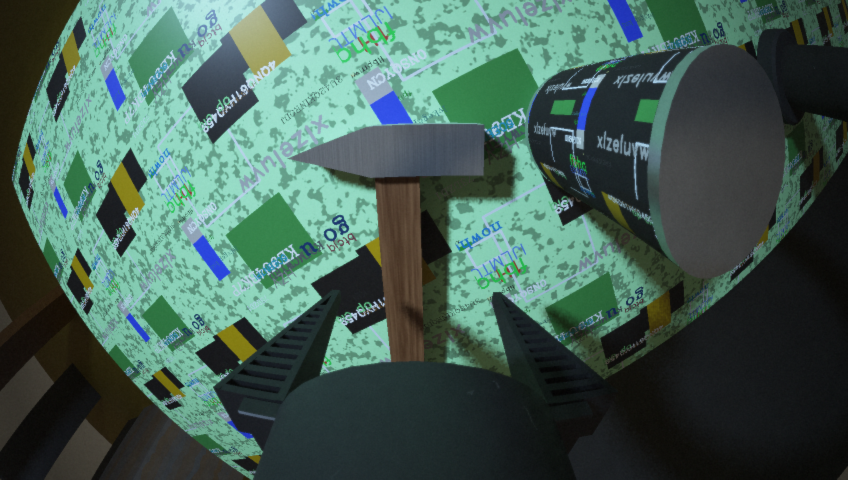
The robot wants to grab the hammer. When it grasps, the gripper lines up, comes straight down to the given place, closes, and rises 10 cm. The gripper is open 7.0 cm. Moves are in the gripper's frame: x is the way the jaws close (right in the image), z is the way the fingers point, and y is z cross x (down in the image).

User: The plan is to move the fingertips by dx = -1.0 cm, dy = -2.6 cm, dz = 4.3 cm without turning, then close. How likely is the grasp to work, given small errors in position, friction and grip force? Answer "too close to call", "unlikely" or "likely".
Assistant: likely
